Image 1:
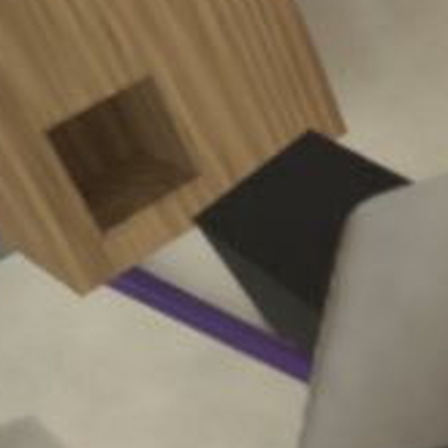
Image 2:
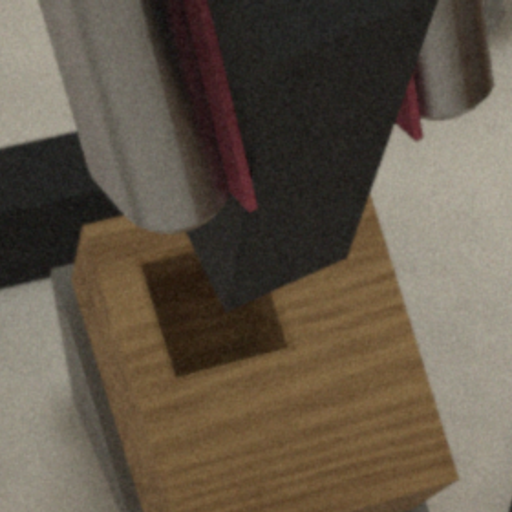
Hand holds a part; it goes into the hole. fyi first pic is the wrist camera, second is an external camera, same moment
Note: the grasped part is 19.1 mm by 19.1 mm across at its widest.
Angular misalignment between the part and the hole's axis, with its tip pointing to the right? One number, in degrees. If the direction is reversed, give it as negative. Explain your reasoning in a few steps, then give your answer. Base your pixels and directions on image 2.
Tip at (256, 225)
50 mm back along its center line: (285, 89)
If it were straight, that would be at (314, 115)
The difference has a component of 29.0 px to the left
At about 8.36 px/mm, that's 29.0 / 8.36 = 3.5 mm
Its rear end leans asin(3.5 / 50) = 4° that way, so its tip points to the right
=> 4

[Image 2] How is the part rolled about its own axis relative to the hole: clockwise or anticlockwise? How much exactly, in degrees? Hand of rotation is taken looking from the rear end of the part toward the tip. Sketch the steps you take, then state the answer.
Across its tip, its midline runs from (195, 252) to (317, 198)
Matched to the hole, that would run from (191, 242) to (320, 208)
So it's rolled about 9° anticlockwise
=> 9° anticlockwise

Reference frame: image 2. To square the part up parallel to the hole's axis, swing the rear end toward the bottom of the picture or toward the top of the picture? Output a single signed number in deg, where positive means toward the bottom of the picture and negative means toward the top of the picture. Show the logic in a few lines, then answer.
Tip at (256, 225)
50 mm back along its center line: (285, 89)
If it were straight, that would be at (314, 115)
The difference has a component of 24.1 px toward the top of the picture
At about 8.26 px/mm, that's 24.1 / 8.26 = 2.9 mm
Its rear end leans asin(2.9 / 50) = 3° that way, so its tip points toward the bottom of the picture
=> 3
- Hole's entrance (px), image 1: (129, 155)
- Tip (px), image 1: (287, 227)
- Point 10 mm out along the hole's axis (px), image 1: (156, 167)
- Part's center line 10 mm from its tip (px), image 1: (324, 252)
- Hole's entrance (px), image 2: (215, 304)
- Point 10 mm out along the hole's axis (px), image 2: (222, 290)
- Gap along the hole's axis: 49.9 mm
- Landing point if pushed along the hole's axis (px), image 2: (215, 304)
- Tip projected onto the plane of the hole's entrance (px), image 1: (129, 155)

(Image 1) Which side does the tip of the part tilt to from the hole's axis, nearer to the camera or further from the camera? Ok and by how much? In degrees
0°

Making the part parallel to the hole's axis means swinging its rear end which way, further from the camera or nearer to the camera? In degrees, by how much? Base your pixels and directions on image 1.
0°
